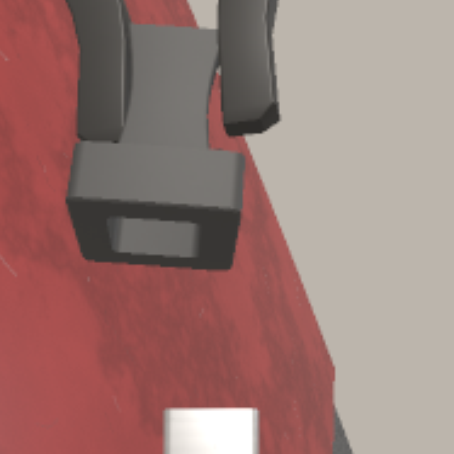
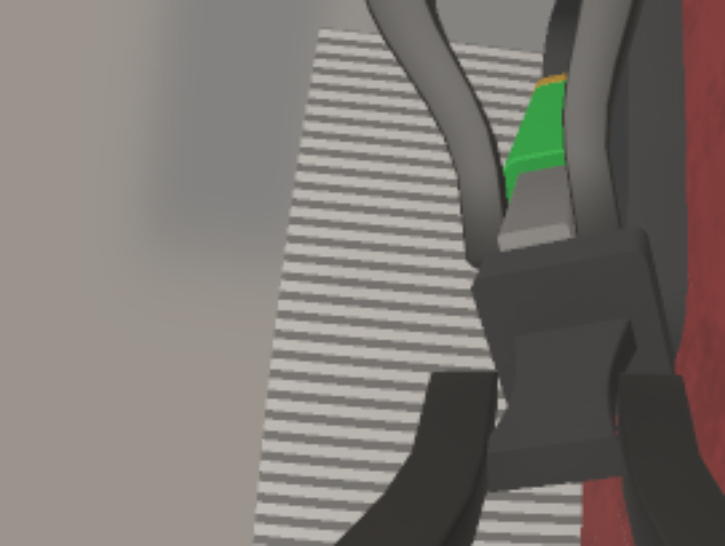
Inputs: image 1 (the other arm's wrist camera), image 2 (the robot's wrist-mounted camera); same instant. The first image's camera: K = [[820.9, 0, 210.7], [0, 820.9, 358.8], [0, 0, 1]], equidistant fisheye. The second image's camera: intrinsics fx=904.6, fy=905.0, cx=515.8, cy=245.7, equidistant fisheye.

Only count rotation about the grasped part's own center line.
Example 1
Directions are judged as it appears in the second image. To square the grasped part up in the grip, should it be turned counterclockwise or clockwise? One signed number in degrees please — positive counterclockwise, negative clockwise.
-15
